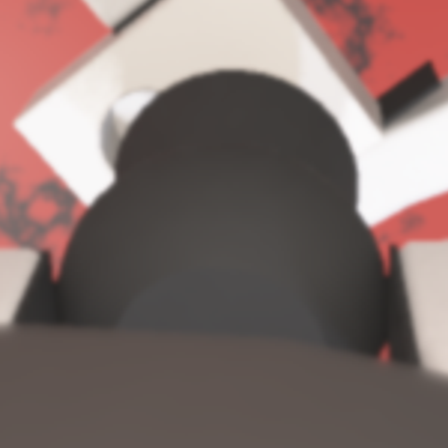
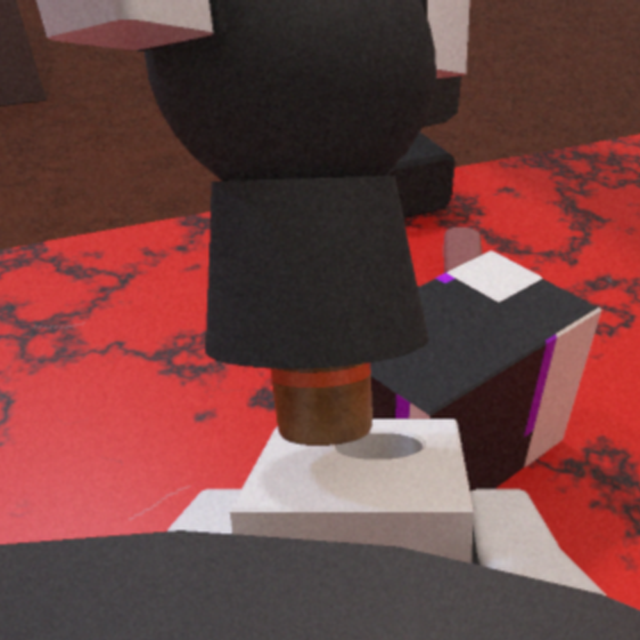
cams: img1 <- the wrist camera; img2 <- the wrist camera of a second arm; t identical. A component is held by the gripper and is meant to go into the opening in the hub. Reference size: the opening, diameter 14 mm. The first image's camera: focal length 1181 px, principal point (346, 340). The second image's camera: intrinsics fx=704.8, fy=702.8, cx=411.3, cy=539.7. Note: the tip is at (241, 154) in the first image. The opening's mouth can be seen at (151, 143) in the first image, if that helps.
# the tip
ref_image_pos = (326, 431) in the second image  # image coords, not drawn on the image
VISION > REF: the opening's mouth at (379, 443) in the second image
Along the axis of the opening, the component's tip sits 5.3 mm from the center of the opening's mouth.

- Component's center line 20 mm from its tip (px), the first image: (234, 214)
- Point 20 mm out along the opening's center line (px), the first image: (130, 197)
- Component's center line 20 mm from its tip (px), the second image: (313, 283)
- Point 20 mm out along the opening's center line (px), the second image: (376, 312)
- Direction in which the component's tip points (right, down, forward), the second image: [0.03, 0.89, 0.46]
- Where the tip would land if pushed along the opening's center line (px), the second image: (328, 465)
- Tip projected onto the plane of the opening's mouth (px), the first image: (243, 141)

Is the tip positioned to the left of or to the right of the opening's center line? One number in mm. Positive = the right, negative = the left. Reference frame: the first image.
11.5

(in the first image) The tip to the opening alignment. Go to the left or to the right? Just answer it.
Left

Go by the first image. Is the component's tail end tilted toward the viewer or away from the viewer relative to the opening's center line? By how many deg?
1° away

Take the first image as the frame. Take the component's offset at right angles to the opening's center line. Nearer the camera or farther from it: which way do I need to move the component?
Farther from it.

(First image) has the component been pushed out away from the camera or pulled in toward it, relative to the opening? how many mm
pulled in toward the camera, 4.1 mm

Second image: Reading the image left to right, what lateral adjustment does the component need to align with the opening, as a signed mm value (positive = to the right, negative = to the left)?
+7.9 mm
